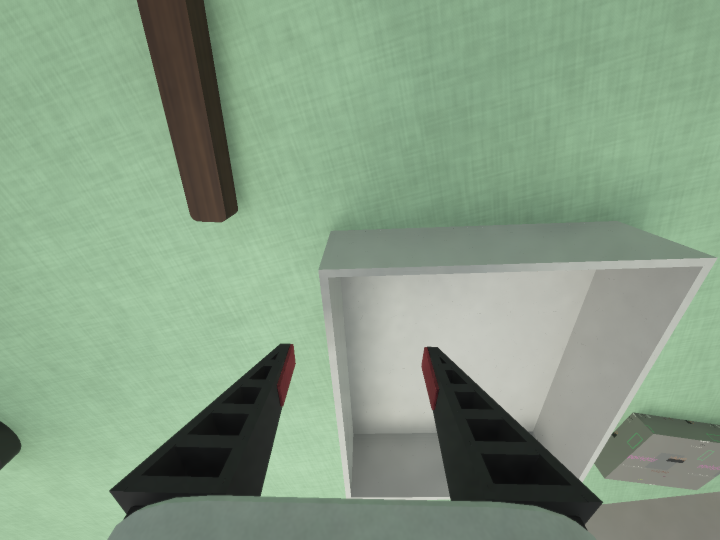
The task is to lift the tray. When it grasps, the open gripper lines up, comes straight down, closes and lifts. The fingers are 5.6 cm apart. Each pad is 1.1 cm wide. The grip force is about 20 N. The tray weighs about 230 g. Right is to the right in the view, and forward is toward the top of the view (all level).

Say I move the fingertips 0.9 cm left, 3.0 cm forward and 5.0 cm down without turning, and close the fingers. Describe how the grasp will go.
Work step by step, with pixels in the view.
Open fingertips: [293, 246] and [394, 248]
Their height above the table: 2.2 cm
Way in: a finger hits the tray at [402, 275].
Answer: A finger hits the tray on the way in.
